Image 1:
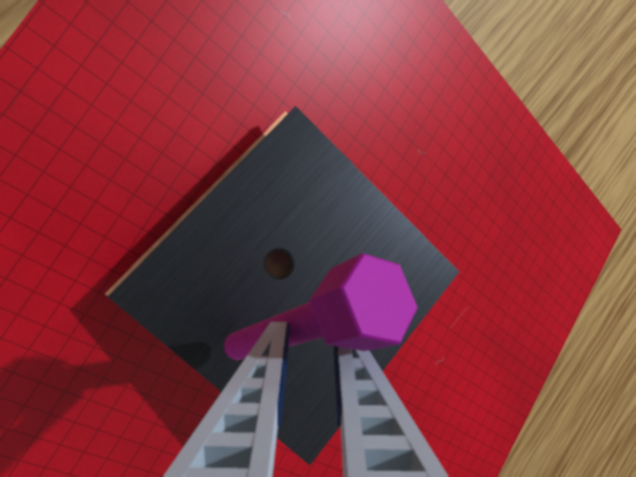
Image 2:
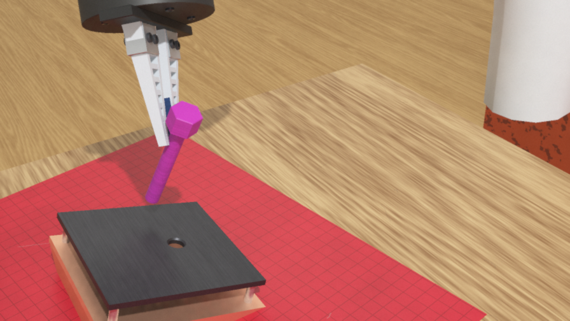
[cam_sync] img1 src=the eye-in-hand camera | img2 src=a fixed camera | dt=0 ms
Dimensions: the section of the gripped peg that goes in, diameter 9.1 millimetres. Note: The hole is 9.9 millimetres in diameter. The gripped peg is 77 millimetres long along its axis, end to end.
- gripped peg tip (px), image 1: (237, 345)
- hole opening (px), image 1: (279, 263)
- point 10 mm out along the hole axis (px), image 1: (284, 263)
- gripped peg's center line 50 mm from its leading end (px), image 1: (313, 320)
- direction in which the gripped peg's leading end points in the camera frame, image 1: [-0.51, 0.31, 0.80]
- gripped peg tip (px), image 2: (152, 197)
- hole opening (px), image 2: (176, 242)
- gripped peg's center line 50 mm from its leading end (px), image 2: (174, 144)
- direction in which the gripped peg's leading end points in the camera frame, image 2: [-0.38, 0.67, 0.64]
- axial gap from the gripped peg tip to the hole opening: 14.9 mm
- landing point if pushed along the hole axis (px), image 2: (148, 218)
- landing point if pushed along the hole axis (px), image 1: (233, 338)

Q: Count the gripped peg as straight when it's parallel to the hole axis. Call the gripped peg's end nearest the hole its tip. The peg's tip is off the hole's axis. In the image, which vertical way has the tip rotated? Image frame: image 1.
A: Down

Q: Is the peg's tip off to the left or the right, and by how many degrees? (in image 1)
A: The left, 15°

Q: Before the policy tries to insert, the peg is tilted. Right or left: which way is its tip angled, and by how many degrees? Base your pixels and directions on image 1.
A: Left, 15 degrees

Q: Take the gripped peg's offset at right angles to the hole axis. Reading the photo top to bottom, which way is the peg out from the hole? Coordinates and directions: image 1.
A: Toward the bottom

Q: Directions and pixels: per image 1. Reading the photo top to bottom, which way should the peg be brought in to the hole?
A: Toward the top
